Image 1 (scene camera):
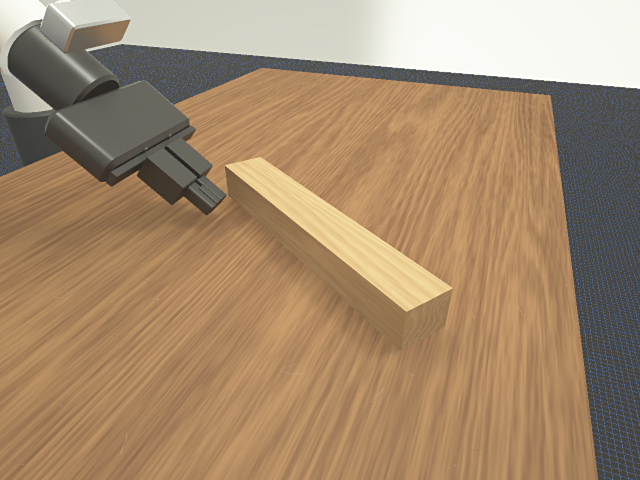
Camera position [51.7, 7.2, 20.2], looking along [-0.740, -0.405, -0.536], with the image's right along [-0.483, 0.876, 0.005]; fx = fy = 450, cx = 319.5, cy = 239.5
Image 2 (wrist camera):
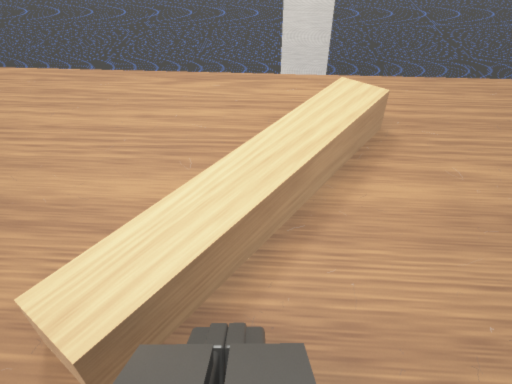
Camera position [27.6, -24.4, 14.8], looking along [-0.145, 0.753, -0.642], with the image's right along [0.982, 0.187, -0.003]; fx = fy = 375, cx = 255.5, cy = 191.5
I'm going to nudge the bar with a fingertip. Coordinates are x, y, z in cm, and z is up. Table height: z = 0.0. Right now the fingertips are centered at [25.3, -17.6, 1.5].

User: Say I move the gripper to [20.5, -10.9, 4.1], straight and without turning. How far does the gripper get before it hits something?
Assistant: About 1.9 cm

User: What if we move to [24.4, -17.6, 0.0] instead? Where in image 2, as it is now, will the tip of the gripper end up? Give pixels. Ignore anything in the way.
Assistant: [208, 357]

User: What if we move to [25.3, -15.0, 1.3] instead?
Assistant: [242, 290]

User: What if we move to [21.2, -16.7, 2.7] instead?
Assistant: [130, 288]

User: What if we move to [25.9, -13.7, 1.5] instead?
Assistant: [263, 264]
